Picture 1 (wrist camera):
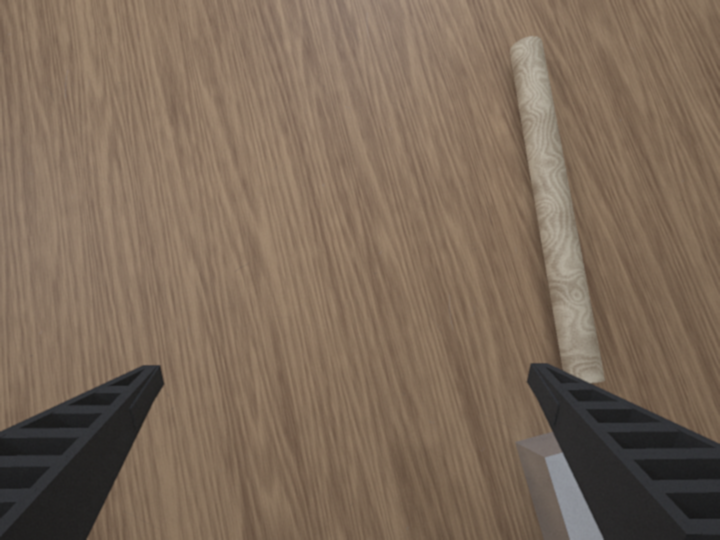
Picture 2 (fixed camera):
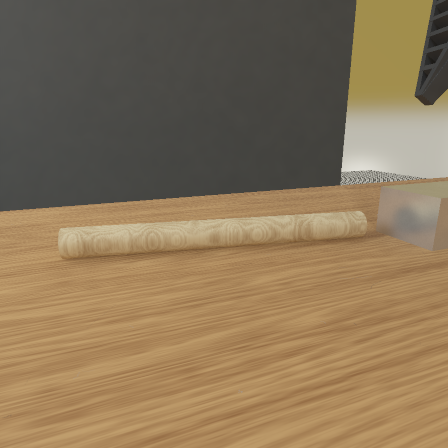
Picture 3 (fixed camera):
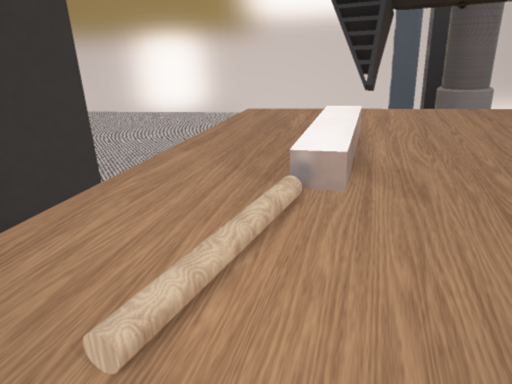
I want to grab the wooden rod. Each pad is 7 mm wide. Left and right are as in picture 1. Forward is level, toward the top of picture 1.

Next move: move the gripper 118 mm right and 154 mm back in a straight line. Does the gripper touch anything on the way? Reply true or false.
false
